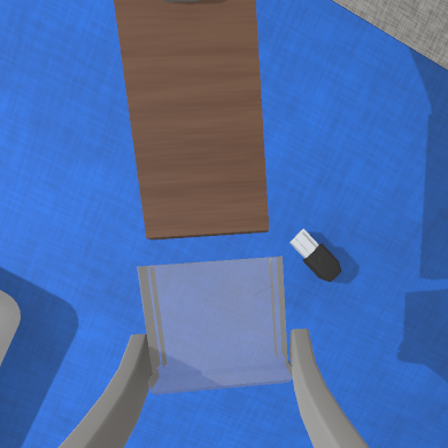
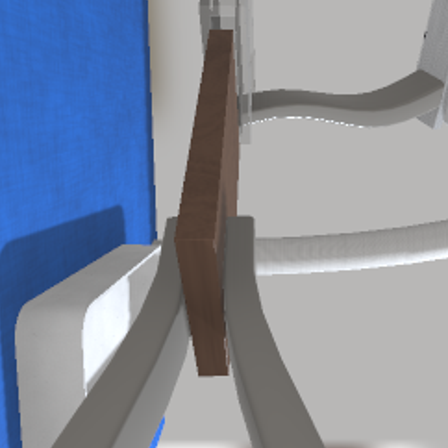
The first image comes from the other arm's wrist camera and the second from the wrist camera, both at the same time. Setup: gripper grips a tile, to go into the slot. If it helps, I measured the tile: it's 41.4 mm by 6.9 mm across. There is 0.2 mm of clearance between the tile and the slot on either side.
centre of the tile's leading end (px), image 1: (209, 235)
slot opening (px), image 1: (211, 261)
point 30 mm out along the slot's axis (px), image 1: (202, 169)
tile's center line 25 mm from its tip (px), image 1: (201, 156)
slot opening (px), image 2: (227, 81)
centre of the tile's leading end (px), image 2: (225, 94)
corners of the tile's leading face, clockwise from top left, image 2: (209, 29), (232, 29), (239, 149), (219, 150)
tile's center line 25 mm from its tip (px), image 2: (221, 137)
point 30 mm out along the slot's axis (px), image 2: (222, 129)
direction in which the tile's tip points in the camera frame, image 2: [-0.05, -0.69, 0.73]
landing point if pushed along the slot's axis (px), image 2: (227, 81)
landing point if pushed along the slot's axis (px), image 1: (211, 261)
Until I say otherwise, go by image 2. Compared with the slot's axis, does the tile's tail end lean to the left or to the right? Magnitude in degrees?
0 deg
